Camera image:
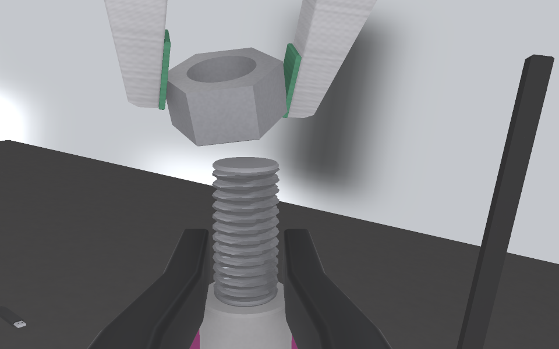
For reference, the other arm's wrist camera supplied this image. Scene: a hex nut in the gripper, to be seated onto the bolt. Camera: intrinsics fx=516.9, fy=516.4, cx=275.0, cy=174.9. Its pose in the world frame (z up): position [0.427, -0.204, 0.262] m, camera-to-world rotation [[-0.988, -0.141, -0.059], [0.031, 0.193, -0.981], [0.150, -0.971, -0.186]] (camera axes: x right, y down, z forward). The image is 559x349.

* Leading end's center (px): [230, 119]
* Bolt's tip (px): [245, 162]
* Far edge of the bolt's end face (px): [245, 156]
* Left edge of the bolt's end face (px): [214, 162]
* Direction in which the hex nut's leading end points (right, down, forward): [0.10, 0.84, 0.54]
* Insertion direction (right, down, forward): [-0.01, 0.98, 0.21]
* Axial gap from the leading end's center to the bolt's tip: 8.6 mm
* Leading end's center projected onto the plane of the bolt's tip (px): [230, 152]
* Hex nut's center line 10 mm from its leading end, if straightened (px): [229, 79]

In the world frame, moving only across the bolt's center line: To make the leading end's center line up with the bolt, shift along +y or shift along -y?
+y

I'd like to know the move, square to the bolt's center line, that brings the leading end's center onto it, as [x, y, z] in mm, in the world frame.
[-4.3, 13.8, 0.4]

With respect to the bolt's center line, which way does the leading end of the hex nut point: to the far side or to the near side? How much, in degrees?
20 deg to the far side

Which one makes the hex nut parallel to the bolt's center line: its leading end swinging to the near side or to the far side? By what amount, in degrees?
20 deg to the near side

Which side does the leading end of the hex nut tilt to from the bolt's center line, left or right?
Right

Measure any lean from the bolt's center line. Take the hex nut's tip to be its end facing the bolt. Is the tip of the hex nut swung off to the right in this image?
Yes.

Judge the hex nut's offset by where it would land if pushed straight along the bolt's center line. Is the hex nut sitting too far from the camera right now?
Yes

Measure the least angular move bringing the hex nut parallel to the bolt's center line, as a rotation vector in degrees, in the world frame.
[20, -7, -3]

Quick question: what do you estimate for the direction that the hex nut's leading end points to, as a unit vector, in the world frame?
[-0.25, -0.36, -0.90]

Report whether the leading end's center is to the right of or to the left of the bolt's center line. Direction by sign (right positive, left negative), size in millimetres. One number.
-3.8

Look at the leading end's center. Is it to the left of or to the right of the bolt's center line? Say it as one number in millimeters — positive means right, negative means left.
-3.8
